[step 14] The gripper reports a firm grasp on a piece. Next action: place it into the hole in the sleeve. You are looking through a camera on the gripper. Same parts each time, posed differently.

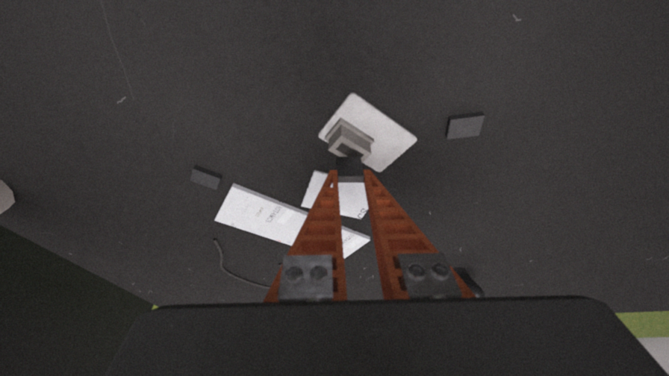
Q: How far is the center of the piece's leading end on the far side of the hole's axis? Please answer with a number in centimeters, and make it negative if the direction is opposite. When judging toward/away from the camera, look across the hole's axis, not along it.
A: 0.1
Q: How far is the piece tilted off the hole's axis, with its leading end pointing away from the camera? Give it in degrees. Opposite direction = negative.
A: 8
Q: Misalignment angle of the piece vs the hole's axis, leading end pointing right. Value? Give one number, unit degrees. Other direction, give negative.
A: -3
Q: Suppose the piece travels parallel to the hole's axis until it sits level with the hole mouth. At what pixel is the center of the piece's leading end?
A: (347, 153)
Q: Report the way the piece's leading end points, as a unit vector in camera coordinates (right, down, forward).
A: [-0.03, -0.63, 0.78]
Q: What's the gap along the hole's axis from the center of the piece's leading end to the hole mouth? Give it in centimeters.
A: 0.6 cm

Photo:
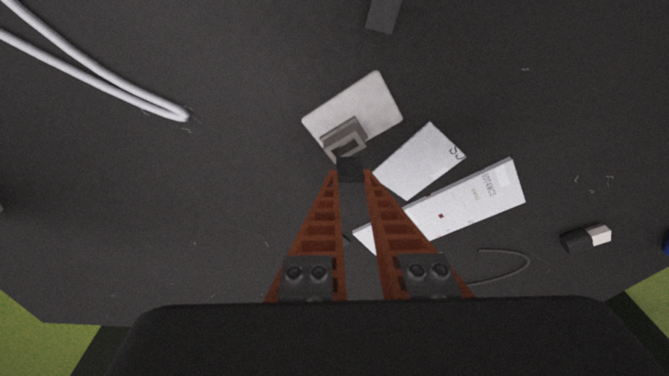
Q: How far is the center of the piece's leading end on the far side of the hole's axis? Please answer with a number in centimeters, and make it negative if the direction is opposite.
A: 0.2
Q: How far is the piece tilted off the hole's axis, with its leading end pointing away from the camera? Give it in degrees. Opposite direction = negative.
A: 2
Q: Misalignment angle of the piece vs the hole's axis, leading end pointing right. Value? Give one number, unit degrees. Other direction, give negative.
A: 0
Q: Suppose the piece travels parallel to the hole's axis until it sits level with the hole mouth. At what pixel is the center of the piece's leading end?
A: (347, 151)
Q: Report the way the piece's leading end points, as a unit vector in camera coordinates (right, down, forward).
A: [-0.03, -0.63, 0.78]
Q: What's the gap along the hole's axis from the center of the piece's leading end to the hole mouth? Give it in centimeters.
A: 0.9 cm

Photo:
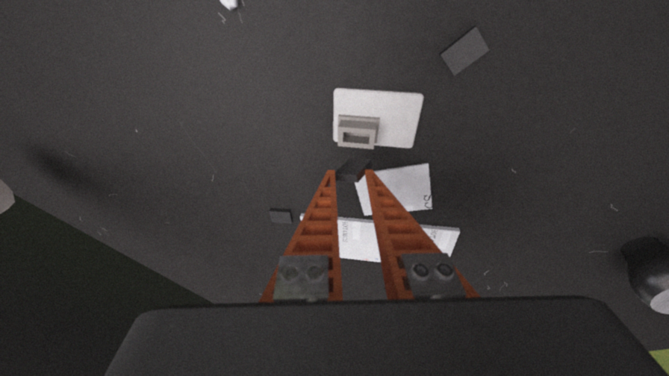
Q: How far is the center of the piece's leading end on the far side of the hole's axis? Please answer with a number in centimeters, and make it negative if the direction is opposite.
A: 0.7
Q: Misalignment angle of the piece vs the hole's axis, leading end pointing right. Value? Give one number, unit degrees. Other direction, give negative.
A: 21
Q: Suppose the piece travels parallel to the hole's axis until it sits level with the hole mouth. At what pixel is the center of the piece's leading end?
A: (363, 148)
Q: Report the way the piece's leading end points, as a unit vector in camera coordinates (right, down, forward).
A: [0.50, -0.51, 0.70]
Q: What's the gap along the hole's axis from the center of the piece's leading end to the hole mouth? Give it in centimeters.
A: 1.7 cm
